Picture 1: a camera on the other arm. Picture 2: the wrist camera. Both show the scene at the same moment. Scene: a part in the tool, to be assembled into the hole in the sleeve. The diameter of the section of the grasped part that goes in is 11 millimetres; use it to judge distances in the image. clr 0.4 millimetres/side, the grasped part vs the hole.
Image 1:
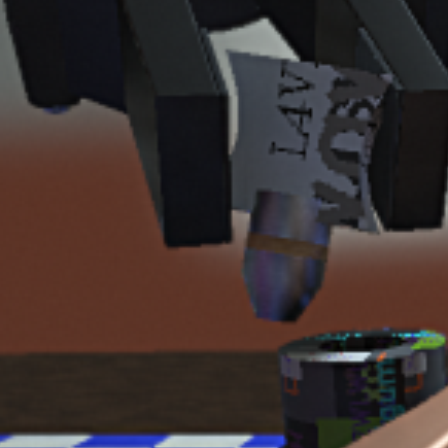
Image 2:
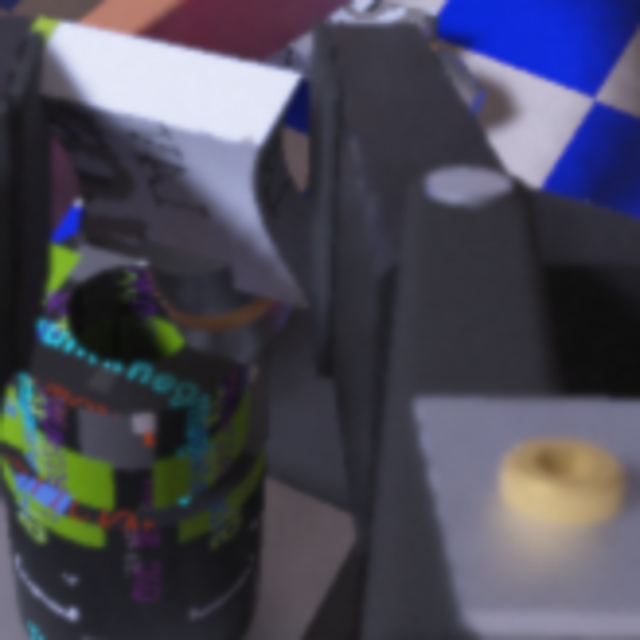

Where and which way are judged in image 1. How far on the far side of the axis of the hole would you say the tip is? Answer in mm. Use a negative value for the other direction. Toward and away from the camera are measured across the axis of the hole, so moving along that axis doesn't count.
+3.2

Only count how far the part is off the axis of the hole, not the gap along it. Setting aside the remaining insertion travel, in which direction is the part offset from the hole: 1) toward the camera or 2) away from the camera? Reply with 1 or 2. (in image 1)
2

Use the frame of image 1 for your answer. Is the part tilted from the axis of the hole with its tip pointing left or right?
left

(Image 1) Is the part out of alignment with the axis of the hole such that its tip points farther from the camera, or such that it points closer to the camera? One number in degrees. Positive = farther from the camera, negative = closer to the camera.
-6

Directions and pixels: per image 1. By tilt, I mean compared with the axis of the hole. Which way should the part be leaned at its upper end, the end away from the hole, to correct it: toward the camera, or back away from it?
Toward the camera
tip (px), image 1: (275, 320)
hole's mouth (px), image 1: (362, 343)
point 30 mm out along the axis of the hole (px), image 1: (347, 118)
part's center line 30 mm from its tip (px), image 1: (311, 101)
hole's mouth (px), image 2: (129, 314)
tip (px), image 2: (246, 337)
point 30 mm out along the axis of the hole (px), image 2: (121, 77)
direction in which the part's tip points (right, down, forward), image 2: [0.24, 0.64, 0.73]
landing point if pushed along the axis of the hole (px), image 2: (245, 361)
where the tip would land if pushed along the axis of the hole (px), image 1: (278, 345)

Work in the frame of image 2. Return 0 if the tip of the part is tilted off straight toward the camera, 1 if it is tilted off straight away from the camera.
1

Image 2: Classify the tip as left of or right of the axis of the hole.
right
